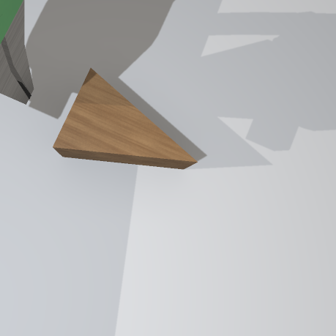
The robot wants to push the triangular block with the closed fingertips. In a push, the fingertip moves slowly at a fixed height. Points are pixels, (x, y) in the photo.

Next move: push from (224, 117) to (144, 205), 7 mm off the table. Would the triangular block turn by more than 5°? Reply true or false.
true
